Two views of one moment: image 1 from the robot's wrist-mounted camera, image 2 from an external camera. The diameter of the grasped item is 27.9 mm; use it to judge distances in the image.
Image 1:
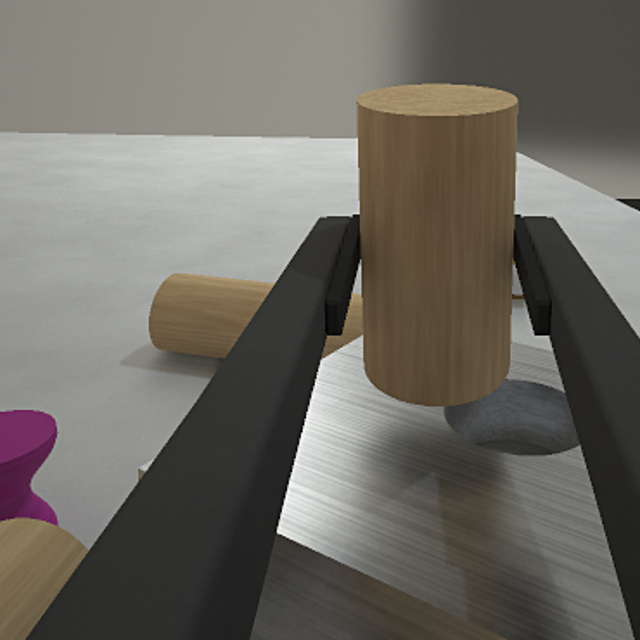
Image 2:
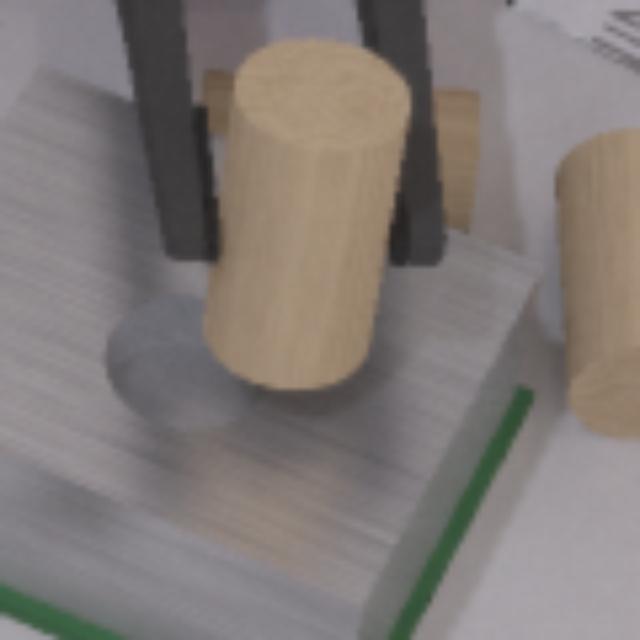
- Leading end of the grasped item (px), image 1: [436, 359]
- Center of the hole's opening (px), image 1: [517, 413]
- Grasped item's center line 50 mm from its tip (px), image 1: [437, 103]
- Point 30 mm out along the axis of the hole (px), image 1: [524, 259]
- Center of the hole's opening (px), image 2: [187, 361]
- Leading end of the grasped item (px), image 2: [286, 331]
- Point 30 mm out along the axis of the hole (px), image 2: [200, 248]
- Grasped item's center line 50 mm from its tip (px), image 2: [321, 99]
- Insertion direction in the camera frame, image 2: [-0.07, 0.63, 0.78]
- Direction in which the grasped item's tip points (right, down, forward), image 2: [-0.10, 0.74, 0.67]
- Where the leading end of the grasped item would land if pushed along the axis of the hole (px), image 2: [281, 366]
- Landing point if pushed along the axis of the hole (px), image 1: [435, 408]
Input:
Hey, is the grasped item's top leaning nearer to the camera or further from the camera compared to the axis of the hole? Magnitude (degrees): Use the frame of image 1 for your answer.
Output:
Nearer, 9°
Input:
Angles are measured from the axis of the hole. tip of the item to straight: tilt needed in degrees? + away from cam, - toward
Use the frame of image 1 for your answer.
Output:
-9°
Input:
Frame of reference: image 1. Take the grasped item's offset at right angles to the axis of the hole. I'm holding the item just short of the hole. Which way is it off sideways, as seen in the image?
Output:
Left.
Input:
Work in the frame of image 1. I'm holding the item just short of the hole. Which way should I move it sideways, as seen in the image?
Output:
Right.
